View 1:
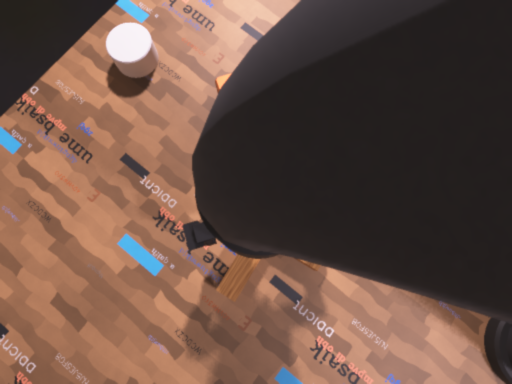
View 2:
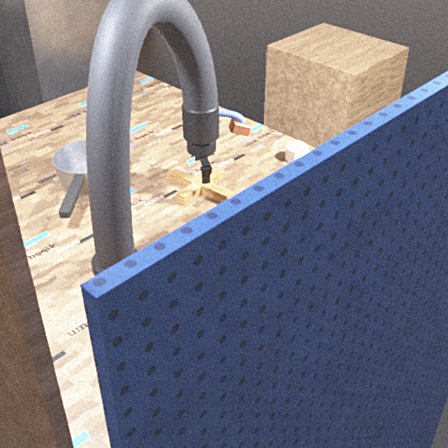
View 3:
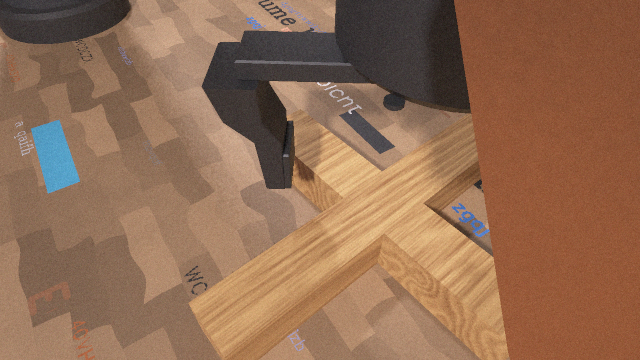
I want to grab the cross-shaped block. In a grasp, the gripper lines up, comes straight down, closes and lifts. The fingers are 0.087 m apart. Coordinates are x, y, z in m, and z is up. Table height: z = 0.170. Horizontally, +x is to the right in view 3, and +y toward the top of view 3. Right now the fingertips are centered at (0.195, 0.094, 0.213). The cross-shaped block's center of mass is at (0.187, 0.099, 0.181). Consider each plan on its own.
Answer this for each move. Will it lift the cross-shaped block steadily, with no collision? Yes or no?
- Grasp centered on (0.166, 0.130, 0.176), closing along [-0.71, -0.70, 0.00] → Yes
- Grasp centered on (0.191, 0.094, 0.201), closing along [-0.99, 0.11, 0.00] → No
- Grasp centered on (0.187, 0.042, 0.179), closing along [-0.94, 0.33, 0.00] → No
